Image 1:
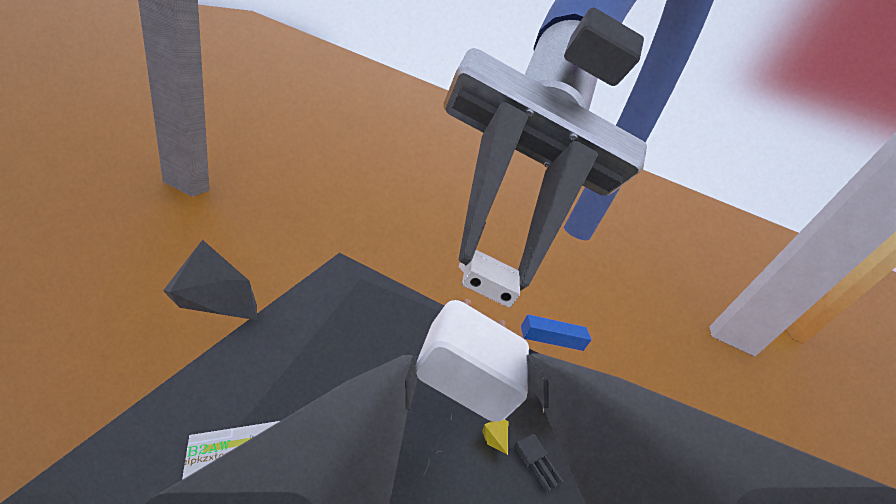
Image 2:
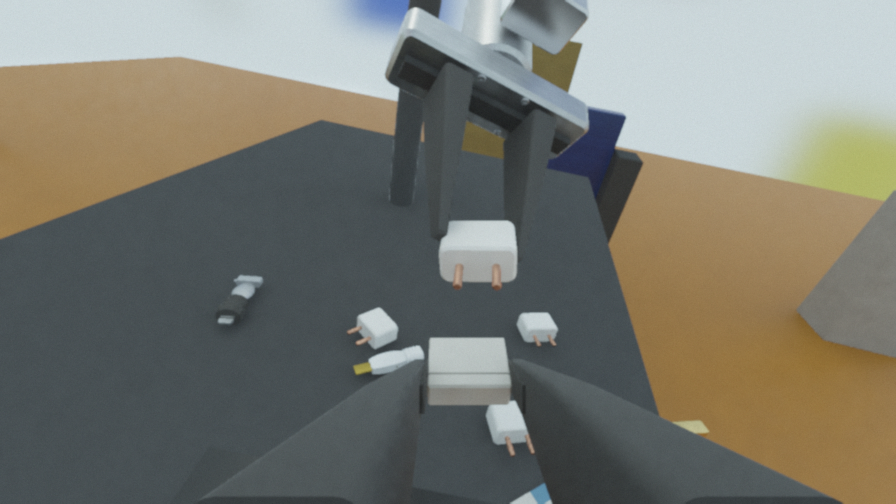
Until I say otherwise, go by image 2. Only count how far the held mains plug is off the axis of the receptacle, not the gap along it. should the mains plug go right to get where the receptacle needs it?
no
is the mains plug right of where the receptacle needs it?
yes
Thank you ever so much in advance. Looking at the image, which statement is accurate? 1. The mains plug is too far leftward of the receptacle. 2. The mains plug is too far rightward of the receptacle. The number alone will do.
2
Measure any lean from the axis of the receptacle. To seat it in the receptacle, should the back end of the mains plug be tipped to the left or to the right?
left
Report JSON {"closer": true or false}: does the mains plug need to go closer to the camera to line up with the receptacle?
{"closer": false}
